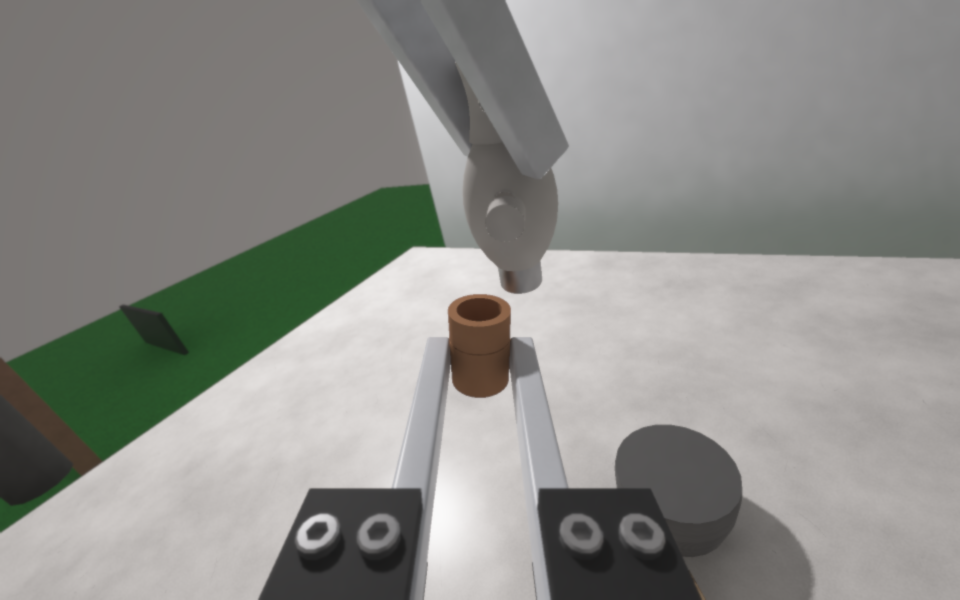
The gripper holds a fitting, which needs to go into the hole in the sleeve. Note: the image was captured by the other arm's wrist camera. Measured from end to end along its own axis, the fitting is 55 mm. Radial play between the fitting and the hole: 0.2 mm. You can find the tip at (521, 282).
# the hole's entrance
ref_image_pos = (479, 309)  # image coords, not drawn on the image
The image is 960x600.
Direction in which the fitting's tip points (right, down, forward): [0.17, 0.82, 0.54]
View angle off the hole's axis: 59 degrees
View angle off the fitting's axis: 58 degrees
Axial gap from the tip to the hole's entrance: 3 mm
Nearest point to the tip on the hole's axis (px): (479, 297)
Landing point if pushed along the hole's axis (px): (521, 293)
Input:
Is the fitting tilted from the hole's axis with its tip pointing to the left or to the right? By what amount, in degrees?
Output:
Right, 9 degrees
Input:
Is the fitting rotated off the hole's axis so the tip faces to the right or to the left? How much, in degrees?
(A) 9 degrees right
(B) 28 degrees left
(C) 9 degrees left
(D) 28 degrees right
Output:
A
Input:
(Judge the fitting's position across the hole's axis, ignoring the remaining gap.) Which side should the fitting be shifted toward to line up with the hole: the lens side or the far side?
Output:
the lens side
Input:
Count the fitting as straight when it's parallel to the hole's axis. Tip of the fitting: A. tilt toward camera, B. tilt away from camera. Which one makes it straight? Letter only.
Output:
A
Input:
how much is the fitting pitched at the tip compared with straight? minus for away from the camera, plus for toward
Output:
-4°
